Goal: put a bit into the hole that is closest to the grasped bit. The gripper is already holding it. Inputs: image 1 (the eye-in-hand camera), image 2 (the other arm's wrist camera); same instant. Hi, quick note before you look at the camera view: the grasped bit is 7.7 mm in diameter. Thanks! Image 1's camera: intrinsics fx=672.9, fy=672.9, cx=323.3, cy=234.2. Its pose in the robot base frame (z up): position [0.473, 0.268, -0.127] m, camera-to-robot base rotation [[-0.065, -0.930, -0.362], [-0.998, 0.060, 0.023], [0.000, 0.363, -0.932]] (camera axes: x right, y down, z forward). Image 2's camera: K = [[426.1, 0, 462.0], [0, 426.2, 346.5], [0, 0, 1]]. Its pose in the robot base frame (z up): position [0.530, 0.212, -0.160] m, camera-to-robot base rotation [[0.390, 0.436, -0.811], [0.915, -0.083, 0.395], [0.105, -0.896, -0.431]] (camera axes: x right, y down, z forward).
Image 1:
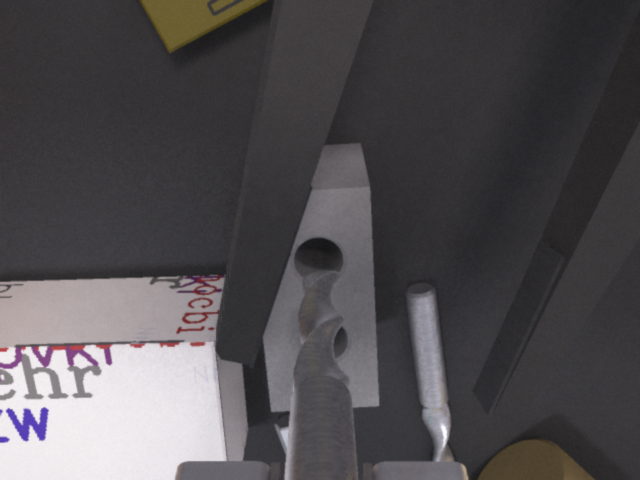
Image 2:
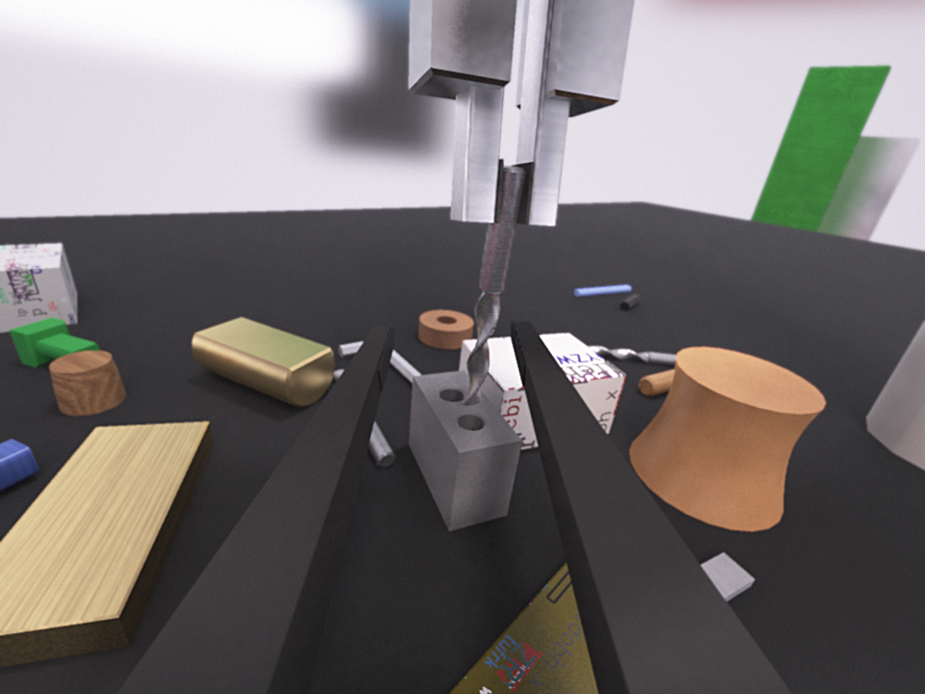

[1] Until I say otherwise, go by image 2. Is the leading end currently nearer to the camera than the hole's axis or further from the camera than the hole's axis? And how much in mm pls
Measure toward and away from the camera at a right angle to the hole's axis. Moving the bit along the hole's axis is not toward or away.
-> 0 mm
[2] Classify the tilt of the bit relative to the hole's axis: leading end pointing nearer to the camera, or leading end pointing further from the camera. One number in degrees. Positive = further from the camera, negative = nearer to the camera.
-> 4
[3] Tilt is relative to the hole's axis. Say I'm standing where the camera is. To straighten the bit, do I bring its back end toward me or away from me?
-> Away
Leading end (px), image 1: (321, 279)
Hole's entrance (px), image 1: (318, 262)
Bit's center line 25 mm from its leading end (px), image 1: (321, 339)
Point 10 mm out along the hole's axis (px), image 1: (318, 283)
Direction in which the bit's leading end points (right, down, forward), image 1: [0.00, -0.30, 0.95]
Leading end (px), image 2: (471, 401)
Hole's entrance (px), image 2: (470, 420)
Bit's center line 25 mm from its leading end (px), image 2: (482, 339)
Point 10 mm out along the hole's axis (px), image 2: (474, 397)
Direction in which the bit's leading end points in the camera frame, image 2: [-0.13, 0.86, 0.49]
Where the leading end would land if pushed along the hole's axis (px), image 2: (469, 420)
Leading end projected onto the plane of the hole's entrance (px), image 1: (322, 262)
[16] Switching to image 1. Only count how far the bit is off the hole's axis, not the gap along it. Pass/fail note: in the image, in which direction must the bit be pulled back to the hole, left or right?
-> Left
